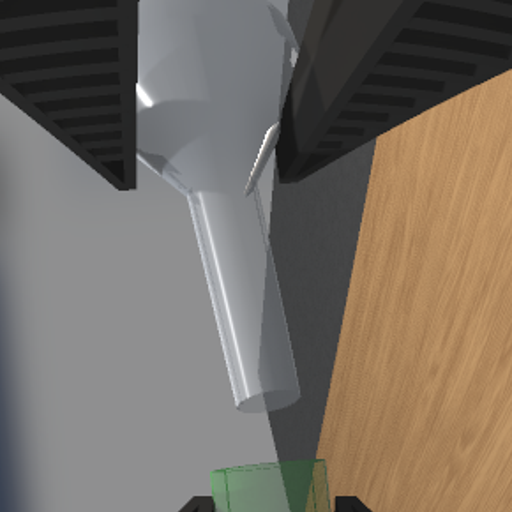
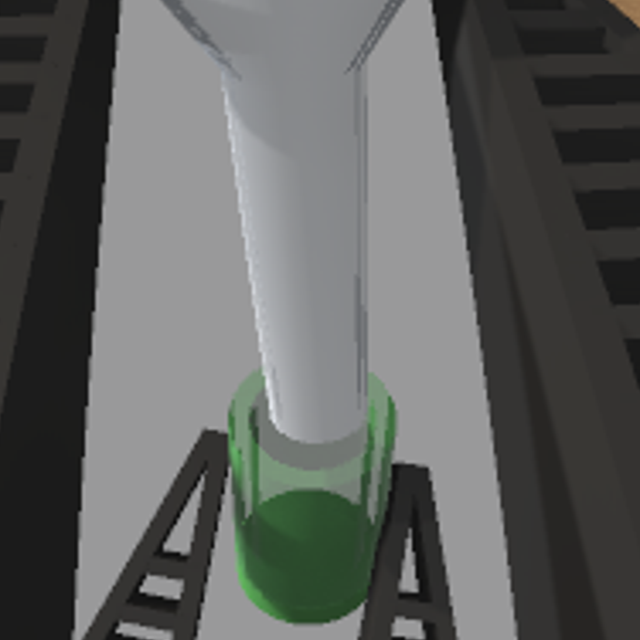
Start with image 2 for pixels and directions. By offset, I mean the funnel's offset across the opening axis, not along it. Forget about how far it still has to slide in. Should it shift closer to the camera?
No
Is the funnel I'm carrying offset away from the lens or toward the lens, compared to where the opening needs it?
It's offset toward the lens.
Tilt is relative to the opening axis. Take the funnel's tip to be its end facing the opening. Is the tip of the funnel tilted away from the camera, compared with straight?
No
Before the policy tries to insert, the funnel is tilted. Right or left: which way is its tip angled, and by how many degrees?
Right, 4 degrees
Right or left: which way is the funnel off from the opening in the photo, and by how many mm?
Right, 0.7 mm
